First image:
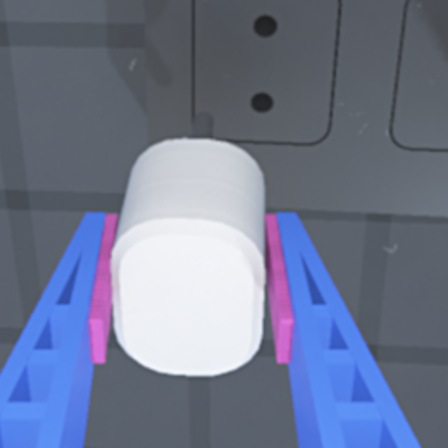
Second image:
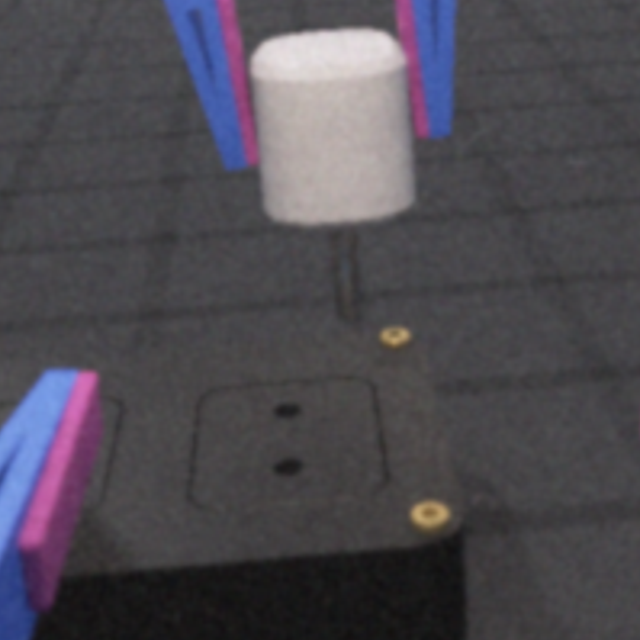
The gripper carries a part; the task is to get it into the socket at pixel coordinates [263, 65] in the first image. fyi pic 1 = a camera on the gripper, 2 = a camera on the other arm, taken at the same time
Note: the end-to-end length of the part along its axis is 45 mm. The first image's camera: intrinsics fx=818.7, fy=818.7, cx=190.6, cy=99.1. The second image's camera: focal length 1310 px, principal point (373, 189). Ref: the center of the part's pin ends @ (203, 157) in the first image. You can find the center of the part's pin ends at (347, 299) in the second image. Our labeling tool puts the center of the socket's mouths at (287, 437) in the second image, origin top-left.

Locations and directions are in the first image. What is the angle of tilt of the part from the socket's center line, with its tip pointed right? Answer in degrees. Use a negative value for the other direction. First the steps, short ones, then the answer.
Tip at (203, 157)
30 mm back along its center line: (193, 248)
If it were straight, that would be at (191, 239)
The difference has a component of 3.0 px right
At about 5.46 px/mm, that's 3.0 / 5.46 = 0.5 mm
Its rear end leans asin(0.5 / 30) = 1° that way, so its tip points left
So: -1

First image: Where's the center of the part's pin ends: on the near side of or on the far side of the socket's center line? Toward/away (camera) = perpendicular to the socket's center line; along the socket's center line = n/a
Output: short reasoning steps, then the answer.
The first image: tip at (203, 157), socket at (263, 65)
The second image: tip at (347, 299), socket at (287, 437)
Let g be the gap along the axis, d the offset away from the first image's camera, and s the offset to the right in the first image
s ≈ -11.2 mm
In the first image it looks 20.0 mm out along the axis: 0.4 g + 0.91 d + 0.07 s = 20.0
In the second image it looks 23.1 mm out along the axis: 0.86 g + 0.5 d + 0.05 s = 23.1
Solving: g = 19.1 mm, d = 14.4 mm
So: far side

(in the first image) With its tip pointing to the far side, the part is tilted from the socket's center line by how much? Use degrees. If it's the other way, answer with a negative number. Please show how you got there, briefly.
If it were straight, the part would be seen about 30° from end-on
It's seen about 34° from end-on
Its rear end leans 34 - 30 = 4° to the far side, so its tip points to the near side
So: -4
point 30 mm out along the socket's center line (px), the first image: (261, 127)
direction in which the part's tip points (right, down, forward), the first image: [0.08, -0.50, 0.86]
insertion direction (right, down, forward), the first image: [0.09, -0.44, 0.89]
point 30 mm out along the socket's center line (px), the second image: (274, 279)
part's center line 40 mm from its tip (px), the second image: (329, 79)
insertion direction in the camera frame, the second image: [0.05, 0.94, 0.34]
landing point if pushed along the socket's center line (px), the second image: (352, 393)
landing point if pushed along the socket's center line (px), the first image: (209, 116)

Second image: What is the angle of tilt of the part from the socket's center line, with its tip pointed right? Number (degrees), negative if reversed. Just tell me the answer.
1
